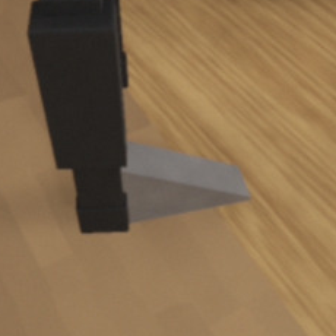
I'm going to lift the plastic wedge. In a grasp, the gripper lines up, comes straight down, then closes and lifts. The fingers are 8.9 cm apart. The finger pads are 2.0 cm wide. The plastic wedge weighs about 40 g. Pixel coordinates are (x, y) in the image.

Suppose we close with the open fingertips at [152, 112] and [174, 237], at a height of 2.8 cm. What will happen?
It's held firmly, and lifts cleanly.
